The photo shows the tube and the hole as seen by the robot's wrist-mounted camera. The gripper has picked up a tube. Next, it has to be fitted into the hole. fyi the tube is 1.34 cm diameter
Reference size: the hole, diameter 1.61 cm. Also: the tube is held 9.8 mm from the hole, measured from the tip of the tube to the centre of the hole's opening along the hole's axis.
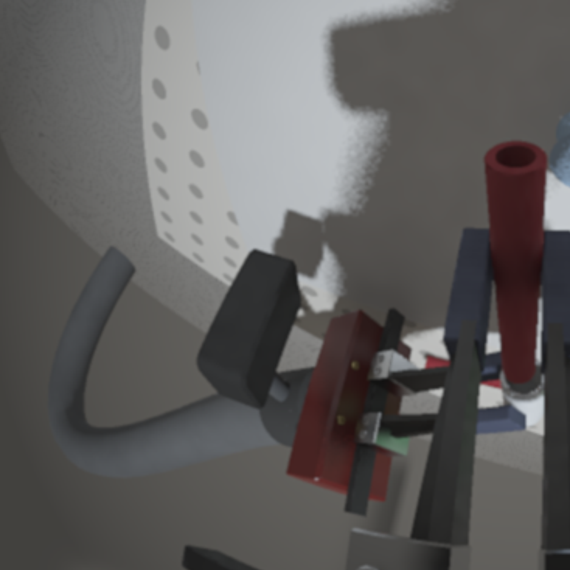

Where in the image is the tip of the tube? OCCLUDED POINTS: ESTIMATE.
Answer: (519, 368)

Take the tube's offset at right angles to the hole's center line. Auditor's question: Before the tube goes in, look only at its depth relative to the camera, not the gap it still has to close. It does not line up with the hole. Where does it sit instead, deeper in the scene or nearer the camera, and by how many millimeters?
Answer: Nearer the camera, 1.2 mm

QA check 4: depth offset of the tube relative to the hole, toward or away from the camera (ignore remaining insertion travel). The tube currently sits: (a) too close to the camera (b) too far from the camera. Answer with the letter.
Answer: a

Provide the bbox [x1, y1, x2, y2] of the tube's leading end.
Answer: [502, 354, 535, 383]

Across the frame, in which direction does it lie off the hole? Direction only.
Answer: left

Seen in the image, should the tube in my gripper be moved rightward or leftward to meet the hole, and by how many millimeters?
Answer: Rightward, 2.1 mm

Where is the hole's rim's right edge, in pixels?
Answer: (543, 375)

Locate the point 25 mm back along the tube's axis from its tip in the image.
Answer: (518, 338)

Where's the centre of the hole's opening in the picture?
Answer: (524, 376)

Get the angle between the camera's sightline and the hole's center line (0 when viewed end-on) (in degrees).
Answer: 24 deg

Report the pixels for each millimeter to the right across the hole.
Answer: 2.3

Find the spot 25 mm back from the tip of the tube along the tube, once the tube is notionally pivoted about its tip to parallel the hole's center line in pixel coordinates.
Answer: (518, 338)

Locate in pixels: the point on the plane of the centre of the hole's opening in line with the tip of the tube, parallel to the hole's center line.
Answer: (519, 378)
